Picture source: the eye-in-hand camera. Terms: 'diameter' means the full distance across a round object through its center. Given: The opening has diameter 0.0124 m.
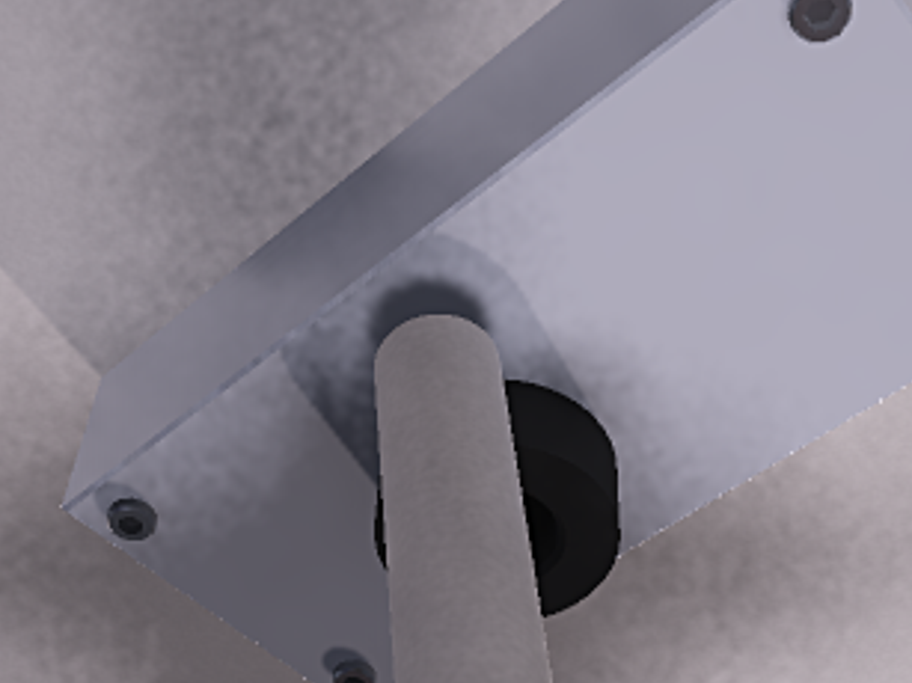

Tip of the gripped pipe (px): [437, 368]
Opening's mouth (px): [497, 539]
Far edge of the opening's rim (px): [494, 582]
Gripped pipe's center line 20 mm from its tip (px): [453, 510]
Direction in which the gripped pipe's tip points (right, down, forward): [-0.12, -0.70, 0.70]
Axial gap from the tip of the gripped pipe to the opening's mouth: 0.8 mm
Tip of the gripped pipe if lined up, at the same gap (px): [497, 544]
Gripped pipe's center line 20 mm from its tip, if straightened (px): [426, 517]
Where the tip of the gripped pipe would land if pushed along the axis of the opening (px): [437, 362]
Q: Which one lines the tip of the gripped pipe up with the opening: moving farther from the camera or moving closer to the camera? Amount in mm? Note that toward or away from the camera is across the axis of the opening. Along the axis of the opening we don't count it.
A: 21.6 mm farther
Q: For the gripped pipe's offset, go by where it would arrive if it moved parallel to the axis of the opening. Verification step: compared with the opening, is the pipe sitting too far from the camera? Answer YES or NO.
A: NO
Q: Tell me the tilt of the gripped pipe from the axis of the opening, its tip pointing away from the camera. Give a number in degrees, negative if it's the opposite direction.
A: 2
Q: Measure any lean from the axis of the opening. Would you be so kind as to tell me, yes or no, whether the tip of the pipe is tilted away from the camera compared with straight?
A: Yes
